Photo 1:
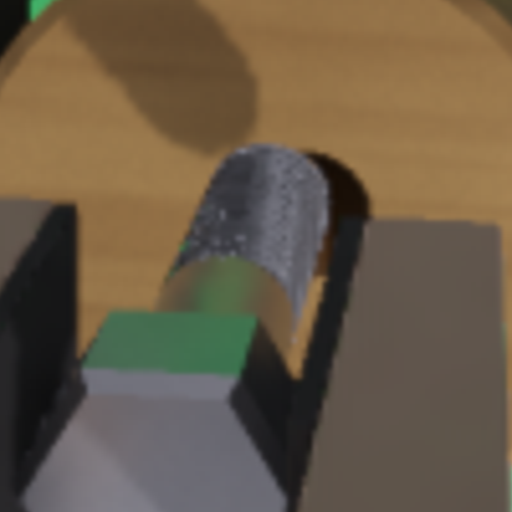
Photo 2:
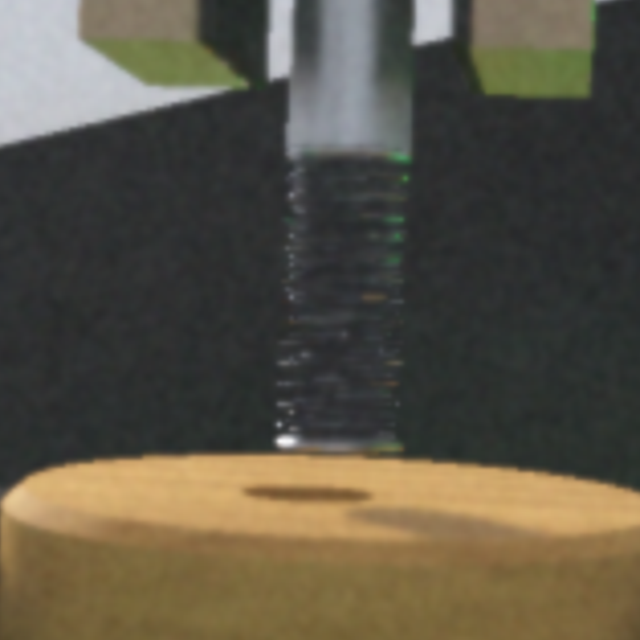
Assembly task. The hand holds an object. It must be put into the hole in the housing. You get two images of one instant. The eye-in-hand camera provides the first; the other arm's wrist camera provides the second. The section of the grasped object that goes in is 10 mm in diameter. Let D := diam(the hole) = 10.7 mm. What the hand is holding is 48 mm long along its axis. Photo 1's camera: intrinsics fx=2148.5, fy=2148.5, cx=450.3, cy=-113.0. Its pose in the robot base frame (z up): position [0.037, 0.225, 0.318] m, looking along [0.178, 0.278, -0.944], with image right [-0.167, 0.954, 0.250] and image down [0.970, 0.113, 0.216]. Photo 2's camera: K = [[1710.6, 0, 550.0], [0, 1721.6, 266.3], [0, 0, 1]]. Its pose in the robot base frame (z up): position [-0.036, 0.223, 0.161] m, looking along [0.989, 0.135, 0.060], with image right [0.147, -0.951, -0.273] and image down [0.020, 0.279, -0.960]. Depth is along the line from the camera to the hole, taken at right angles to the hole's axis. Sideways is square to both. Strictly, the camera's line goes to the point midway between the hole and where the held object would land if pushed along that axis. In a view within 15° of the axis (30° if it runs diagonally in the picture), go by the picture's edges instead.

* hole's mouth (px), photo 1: (306, 214)
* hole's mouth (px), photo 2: (309, 493)
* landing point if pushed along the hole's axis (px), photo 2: (336, 499)
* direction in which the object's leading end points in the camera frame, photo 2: [-0.03, 1.00, -0.07]
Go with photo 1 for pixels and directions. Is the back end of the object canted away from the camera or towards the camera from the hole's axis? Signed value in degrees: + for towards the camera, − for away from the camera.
-2
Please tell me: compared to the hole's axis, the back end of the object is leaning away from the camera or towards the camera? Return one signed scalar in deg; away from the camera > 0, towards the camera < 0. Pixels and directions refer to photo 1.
2
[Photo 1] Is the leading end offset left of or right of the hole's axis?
left
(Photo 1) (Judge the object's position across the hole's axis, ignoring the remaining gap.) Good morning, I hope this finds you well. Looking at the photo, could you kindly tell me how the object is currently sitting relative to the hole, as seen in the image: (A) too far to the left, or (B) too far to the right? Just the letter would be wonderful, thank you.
A
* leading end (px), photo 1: (268, 200)
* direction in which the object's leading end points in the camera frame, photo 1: [0.05, -0.22, 0.97]
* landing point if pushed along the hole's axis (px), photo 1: (276, 185)
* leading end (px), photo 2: (339, 449)
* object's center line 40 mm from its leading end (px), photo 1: (181, 439)
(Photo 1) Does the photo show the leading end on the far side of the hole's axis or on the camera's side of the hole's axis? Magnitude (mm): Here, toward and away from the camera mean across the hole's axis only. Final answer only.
camera's side, 1 mm
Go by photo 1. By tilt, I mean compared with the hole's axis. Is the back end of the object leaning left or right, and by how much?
Right, 3°
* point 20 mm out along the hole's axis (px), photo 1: (266, 303)
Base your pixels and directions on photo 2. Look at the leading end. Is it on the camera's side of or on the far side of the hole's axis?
camera's side
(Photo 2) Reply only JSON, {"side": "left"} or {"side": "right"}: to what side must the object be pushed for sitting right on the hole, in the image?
{"side": "left"}
